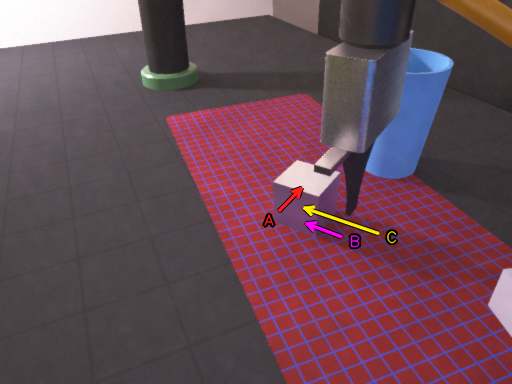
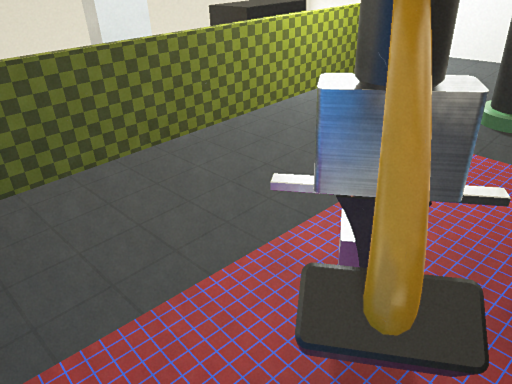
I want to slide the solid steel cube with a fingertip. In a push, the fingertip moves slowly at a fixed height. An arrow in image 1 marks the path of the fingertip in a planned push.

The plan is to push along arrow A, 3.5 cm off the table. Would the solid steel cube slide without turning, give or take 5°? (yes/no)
yes
